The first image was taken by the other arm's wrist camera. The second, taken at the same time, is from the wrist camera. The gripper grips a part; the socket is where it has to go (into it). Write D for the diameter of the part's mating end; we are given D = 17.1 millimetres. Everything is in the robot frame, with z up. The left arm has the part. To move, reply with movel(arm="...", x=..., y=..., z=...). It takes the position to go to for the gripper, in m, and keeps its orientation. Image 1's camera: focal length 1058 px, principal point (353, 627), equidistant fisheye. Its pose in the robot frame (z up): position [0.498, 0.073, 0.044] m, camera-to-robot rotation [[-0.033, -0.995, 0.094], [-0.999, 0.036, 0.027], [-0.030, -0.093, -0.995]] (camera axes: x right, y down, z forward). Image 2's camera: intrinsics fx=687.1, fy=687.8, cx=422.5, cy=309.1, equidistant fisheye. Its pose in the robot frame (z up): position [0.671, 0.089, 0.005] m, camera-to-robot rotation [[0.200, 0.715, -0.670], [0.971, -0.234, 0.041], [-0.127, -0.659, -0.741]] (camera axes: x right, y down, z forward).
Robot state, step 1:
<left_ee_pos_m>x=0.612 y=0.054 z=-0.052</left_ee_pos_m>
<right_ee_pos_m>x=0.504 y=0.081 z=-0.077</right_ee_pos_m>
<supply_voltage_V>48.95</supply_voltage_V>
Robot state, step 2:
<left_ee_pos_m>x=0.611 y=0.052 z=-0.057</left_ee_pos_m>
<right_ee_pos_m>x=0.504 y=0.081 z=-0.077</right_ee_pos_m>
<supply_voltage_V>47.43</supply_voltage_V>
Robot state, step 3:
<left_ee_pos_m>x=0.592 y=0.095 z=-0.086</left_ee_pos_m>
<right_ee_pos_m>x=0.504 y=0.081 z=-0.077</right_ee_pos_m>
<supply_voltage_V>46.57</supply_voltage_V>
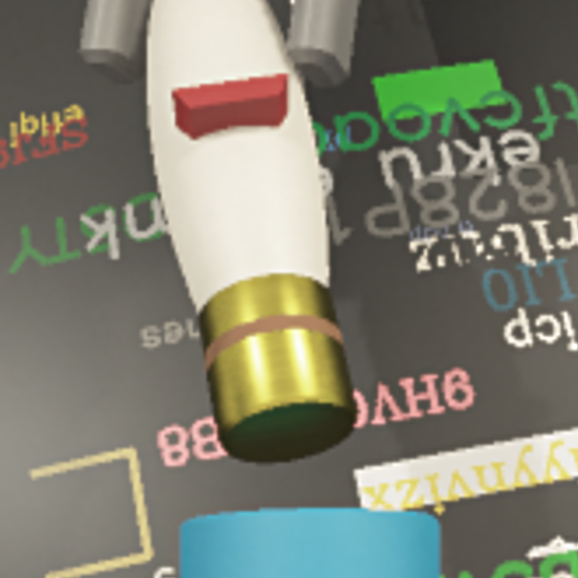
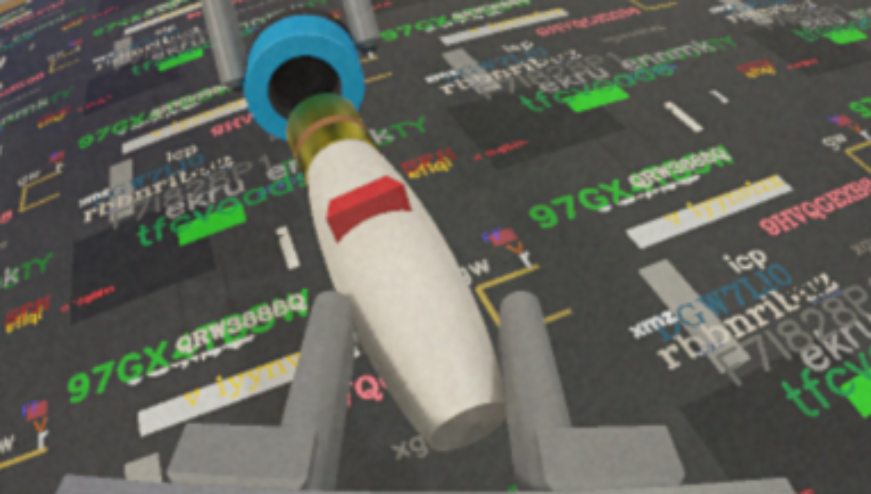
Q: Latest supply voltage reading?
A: 46.57 V
